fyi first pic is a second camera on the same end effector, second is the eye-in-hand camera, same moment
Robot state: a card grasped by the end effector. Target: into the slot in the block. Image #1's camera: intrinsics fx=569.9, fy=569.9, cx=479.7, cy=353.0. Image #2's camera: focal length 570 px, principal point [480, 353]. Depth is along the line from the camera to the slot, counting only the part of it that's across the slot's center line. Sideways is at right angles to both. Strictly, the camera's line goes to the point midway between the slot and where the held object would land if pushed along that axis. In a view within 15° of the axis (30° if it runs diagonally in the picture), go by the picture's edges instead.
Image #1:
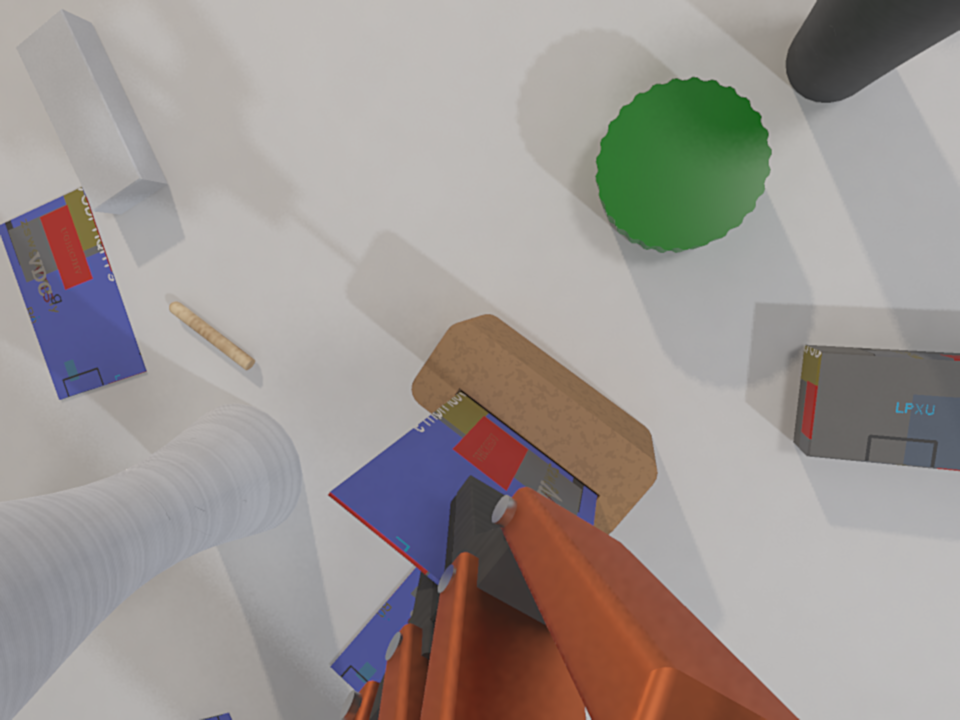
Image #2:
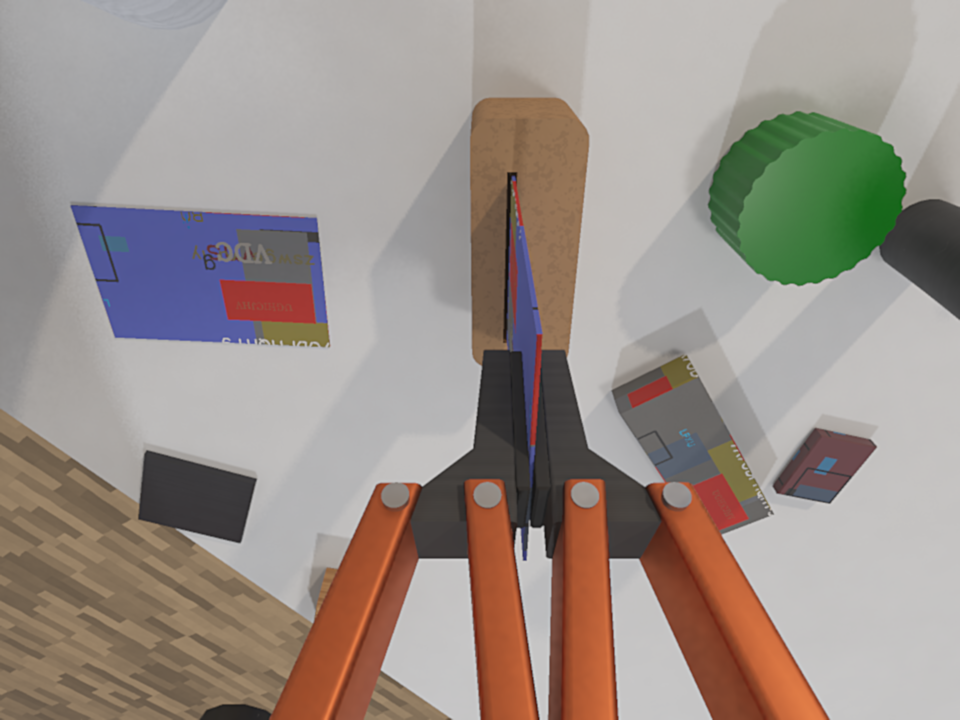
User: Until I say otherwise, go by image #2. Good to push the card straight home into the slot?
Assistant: Yes. It's lined up and straight, so push it straight in.
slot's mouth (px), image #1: [526, 444]
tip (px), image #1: [526, 443]
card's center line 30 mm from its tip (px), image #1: [508, 476]
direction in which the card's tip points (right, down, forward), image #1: [0.24, -0.14, 0.96]
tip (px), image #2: [510, 265]
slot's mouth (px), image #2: [509, 265]
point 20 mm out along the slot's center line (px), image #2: [512, 294]
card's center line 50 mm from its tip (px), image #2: [519, 354]
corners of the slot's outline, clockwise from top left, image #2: [507, 172], [517, 172], [511, 343], [502, 343]
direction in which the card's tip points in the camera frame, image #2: [0.00, -0.54, 0.84]
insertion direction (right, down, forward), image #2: [0.00, -0.54, 0.84]
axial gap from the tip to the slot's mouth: 0.3 mm
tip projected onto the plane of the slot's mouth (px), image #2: [510, 265]
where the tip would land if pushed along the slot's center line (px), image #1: [527, 443]
